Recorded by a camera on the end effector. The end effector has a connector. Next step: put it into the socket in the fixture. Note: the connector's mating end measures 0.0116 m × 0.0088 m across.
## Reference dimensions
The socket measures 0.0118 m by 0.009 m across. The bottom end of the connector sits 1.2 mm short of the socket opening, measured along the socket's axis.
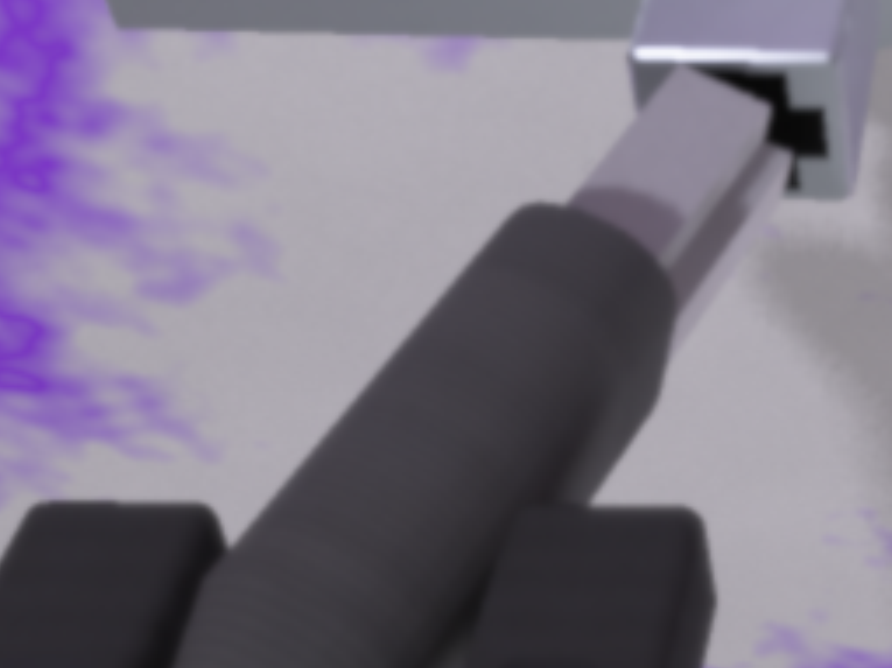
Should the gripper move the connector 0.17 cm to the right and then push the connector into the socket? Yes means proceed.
No. Tilt the connector's back end 20° to the right, pivoting on its tip. Roll it 14° anticlockwise, as seen from its back end. Then make that move, and slide it straight in.
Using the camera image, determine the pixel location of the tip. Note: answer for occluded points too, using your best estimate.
[713, 141]
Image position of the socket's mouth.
[742, 131]
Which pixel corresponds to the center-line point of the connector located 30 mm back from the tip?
[435, 510]
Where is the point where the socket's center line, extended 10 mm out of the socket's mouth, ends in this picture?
[716, 255]
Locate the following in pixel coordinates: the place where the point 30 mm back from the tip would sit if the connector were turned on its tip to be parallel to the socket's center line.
[616, 571]
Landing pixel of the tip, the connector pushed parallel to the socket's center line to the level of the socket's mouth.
[717, 126]
